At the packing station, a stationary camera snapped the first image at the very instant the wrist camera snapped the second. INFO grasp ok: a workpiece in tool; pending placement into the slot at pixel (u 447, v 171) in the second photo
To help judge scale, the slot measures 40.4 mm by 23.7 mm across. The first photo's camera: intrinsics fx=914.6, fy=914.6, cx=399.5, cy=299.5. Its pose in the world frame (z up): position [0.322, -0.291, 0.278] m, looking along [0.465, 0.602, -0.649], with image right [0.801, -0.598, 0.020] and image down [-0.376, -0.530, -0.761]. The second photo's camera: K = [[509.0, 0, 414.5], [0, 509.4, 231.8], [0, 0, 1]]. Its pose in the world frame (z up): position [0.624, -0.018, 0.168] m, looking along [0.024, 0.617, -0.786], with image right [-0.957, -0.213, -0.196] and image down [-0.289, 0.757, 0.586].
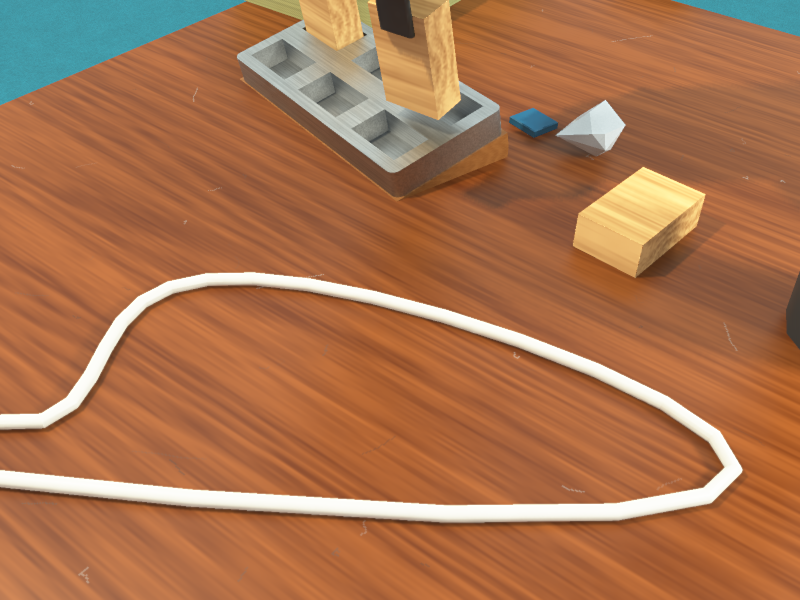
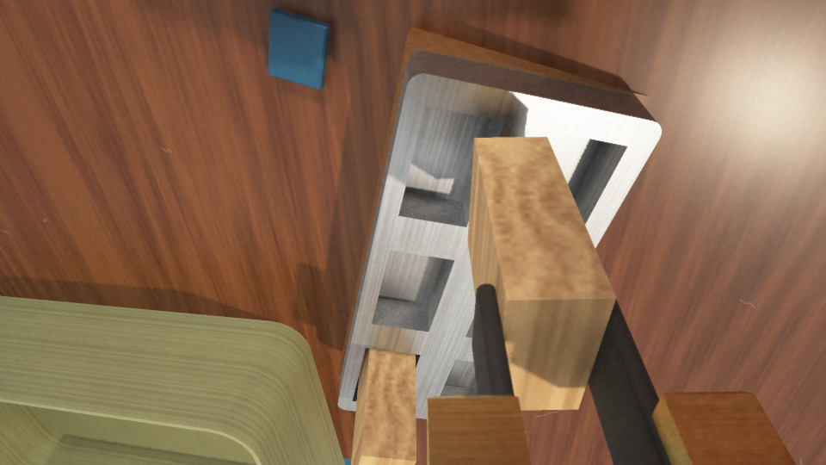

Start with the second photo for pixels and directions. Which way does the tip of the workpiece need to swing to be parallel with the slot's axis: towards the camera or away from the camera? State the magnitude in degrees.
0.0°
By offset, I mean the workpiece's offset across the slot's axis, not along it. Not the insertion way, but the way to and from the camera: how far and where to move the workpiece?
4 mm closer to the camera
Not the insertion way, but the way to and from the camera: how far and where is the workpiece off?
4 mm too far from the camera
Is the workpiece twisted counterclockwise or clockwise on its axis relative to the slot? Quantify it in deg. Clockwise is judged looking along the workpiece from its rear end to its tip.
counterclockwise, 13.2°
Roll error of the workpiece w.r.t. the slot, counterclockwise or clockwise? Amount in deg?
counterclockwise, 13.2°
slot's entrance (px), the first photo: [444, 101]
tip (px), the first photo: [423, 100]
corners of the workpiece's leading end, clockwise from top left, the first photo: [386, 100], [408, 81], [460, 100], [438, 120]
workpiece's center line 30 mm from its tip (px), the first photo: [415, 53]
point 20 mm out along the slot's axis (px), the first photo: [440, 71]
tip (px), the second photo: [504, 192]
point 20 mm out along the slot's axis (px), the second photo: [452, 210]
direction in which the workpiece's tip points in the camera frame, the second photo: [-0.01, -0.63, 0.77]
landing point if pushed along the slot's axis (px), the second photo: [499, 172]
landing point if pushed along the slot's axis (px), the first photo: [425, 116]
